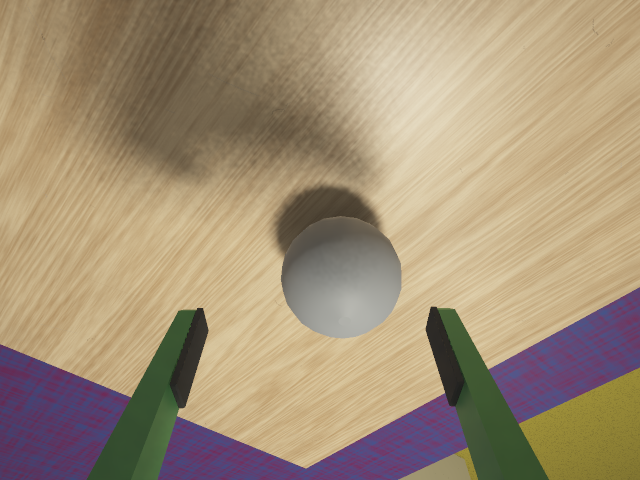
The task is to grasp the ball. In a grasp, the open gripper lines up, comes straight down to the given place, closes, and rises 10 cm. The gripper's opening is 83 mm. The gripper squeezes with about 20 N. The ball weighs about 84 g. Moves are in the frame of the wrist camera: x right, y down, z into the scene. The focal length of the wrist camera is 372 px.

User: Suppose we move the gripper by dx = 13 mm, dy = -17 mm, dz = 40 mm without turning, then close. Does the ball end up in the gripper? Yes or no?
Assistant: No

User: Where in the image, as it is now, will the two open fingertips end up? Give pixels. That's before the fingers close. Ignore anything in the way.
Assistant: [258, 266] and [430, 265]
